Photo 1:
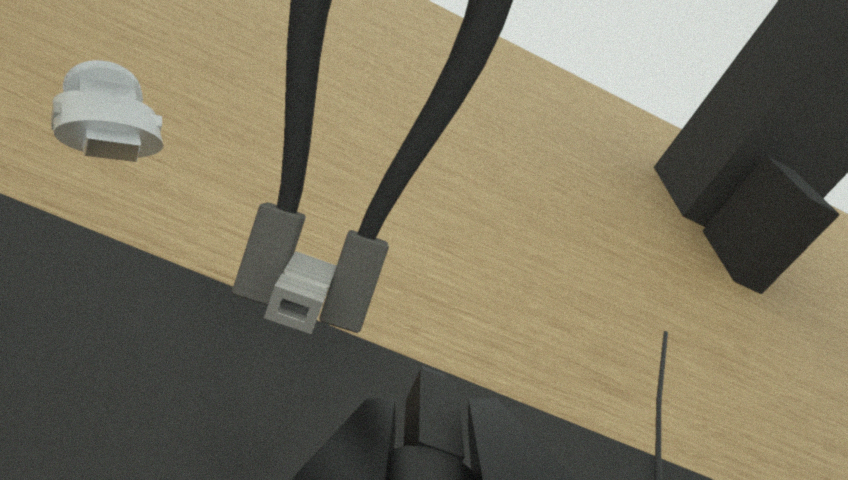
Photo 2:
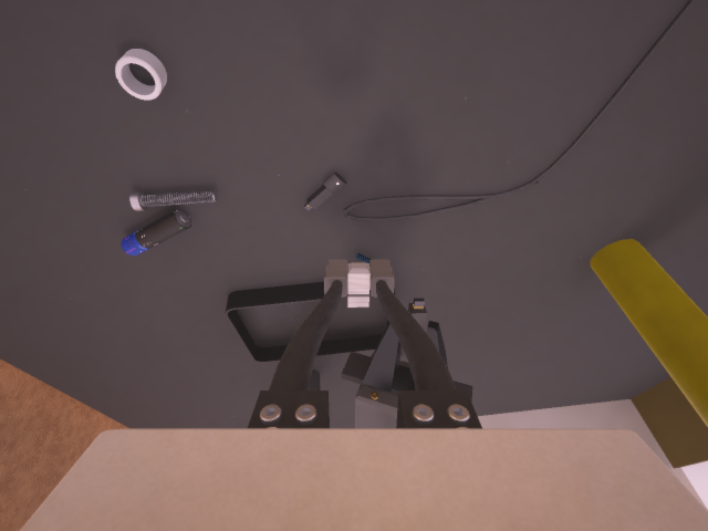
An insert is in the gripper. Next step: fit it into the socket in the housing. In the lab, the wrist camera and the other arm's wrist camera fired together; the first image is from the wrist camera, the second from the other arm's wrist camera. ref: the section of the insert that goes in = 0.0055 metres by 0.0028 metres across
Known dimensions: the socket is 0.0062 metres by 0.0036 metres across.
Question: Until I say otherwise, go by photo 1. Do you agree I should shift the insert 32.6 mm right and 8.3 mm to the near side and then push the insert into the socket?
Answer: No. That move goes the wrong way. Move the insert 32.6 mm left and 8.3 mm to the near side. Then push it straight in.
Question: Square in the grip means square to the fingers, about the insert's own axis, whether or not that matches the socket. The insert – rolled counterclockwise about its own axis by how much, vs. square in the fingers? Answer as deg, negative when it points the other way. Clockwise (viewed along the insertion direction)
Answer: -23
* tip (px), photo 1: [431, 375]
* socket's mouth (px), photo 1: [293, 310]
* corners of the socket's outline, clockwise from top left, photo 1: [281, 298], [309, 307], [304, 321], [277, 312]
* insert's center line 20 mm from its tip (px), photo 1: [432, 431]
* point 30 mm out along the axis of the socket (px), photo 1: [256, 386]
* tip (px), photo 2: [419, 299]
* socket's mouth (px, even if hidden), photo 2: [358, 301]
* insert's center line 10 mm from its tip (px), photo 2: [417, 313]
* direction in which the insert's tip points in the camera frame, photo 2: [0.01, -0.81, -0.59]
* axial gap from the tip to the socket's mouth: 2.0 mm
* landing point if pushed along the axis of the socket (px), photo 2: [419, 297]
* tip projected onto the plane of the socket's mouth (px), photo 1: [431, 370]
